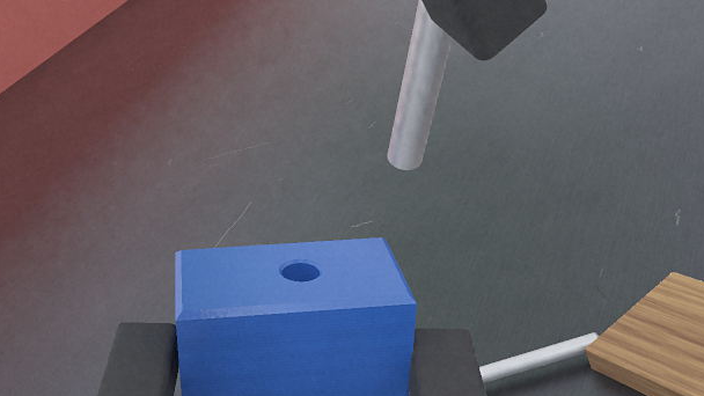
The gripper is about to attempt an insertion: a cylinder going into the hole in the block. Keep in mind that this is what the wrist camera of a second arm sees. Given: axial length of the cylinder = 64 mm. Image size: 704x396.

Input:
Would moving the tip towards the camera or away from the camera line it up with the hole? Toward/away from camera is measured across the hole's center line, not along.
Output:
Away
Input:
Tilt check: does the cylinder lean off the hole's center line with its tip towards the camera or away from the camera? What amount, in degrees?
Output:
19° away
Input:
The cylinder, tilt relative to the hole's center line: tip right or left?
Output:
Left
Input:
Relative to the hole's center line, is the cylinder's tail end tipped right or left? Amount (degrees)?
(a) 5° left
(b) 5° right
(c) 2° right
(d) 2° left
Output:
b
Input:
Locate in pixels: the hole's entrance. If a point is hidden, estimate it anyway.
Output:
(300, 270)
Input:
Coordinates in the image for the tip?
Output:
(403, 160)
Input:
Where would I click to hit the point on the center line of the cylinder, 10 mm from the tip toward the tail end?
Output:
(417, 100)
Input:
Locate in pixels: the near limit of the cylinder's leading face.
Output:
(403, 170)
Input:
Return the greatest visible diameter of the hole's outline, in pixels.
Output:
38
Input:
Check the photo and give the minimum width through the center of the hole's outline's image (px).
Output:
20
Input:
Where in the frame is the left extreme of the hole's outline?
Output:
(282, 269)
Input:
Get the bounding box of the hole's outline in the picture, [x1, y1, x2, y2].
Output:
[281, 260, 319, 280]
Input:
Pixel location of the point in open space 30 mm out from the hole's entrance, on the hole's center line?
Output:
(302, 86)
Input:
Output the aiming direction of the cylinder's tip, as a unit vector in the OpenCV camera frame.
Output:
[-0.05, 0.69, 0.72]
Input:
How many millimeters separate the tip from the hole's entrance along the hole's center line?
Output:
24 mm
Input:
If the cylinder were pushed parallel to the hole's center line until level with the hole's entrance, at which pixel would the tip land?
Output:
(393, 313)
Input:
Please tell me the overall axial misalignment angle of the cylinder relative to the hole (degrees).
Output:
20
